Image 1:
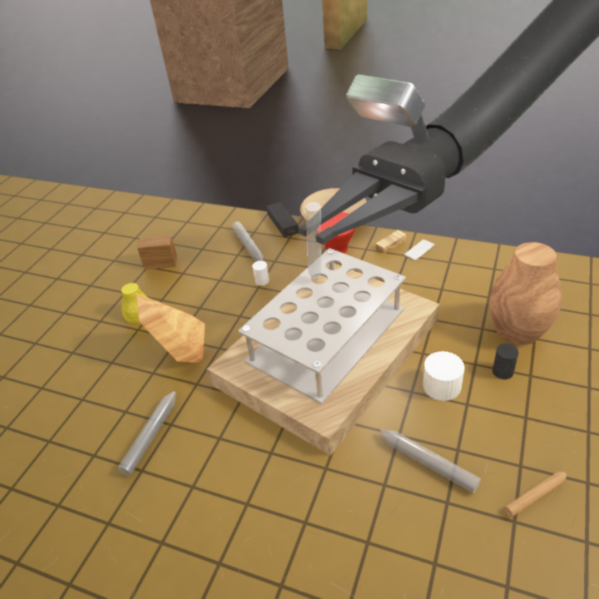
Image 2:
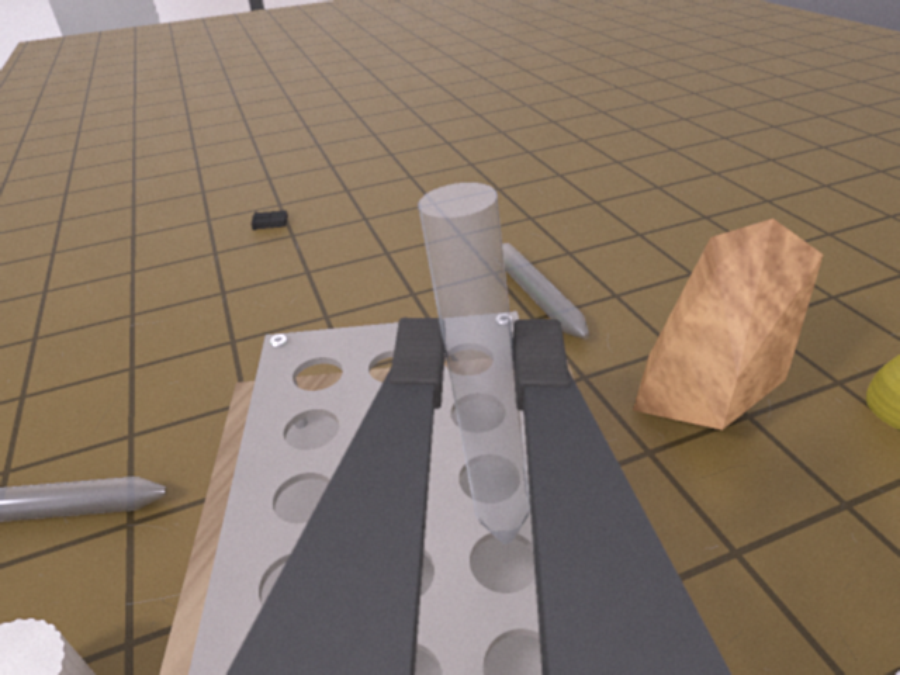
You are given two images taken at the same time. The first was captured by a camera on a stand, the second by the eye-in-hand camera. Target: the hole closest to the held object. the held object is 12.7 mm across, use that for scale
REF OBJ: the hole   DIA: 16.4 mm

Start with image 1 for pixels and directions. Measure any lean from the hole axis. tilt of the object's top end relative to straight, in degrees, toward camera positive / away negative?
+5°
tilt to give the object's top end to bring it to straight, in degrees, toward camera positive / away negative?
-5°
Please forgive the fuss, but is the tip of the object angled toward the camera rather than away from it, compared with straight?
No
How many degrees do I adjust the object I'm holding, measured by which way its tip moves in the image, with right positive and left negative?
2°
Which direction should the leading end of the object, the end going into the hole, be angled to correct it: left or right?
right
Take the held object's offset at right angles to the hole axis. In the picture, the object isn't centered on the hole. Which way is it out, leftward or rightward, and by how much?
Leftward, 4 mm
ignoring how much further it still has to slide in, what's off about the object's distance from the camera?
it's too close
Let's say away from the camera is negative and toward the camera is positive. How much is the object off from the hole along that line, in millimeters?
+3 mm
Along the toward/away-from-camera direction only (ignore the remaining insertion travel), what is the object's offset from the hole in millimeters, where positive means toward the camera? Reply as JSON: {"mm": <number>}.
{"mm": 3}
